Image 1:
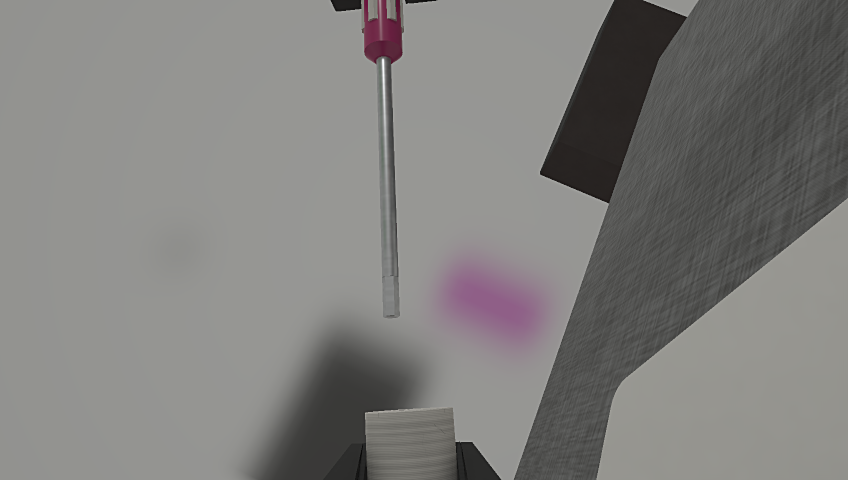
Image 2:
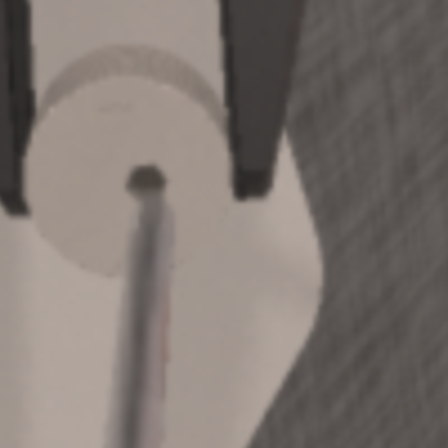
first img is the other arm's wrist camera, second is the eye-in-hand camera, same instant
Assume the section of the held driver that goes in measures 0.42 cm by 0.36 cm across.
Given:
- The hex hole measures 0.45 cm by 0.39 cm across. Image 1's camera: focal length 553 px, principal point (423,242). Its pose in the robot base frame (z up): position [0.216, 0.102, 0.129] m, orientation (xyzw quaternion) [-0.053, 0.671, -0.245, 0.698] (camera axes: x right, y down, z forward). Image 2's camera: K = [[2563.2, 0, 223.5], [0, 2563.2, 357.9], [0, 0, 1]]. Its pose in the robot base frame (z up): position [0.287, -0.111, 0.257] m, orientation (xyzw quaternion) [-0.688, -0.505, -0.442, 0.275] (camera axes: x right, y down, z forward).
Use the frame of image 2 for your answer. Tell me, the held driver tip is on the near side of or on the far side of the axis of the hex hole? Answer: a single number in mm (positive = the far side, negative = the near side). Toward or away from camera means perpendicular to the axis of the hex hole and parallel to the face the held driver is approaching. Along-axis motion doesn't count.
-3.1
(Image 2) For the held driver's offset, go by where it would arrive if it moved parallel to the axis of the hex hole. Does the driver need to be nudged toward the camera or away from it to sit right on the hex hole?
Away from it
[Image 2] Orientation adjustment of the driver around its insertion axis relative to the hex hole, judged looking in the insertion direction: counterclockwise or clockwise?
counterclockwise
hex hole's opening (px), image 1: (401,410)
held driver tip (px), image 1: (391,317)
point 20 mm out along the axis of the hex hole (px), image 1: (397,326)
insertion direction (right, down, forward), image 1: [0.06, 0.96, -0.27]
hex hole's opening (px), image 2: (146,184)
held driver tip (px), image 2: (153,214)
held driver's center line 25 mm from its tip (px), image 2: (145,301)
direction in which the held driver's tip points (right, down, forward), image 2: [0.00, -0.34, 0.94]
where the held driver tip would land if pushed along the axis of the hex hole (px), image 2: (155,154)
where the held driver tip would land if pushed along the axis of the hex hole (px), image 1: (395,410)
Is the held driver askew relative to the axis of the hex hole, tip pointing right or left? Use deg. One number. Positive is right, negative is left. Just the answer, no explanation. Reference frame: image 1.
-0.9
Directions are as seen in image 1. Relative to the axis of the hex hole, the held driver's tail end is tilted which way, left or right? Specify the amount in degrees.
0.9° right
